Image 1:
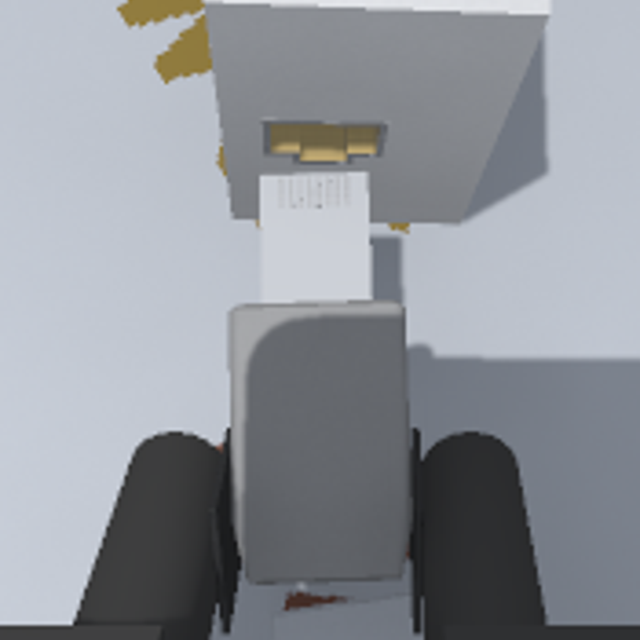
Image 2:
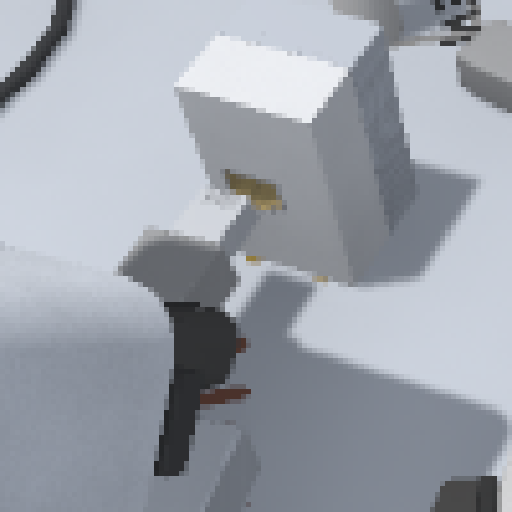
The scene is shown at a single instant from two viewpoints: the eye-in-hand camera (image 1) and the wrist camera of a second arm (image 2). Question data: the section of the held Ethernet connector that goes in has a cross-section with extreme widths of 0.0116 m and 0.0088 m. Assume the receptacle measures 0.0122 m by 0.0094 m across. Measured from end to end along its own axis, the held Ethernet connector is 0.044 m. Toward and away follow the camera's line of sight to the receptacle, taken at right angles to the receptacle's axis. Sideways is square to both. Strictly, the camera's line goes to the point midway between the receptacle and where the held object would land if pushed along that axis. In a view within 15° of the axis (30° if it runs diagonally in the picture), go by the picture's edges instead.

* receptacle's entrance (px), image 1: (324, 139)
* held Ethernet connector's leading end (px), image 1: (315, 184)
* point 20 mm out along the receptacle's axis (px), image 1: (325, 312)
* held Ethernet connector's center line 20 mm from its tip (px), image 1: (320, 362)
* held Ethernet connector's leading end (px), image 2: (231, 202)
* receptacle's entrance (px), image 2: (253, 189)
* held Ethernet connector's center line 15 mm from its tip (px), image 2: (194, 253)
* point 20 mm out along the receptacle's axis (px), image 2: (203, 257)
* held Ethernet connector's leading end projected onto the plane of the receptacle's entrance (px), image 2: (247, 182)
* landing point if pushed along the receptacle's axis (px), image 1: (315, 130)
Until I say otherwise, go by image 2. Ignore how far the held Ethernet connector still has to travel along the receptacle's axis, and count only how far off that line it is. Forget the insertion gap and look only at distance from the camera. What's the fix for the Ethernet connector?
Move it away from the camera.
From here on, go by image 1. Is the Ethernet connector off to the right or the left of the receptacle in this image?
The left
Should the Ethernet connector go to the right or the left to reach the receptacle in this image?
The right
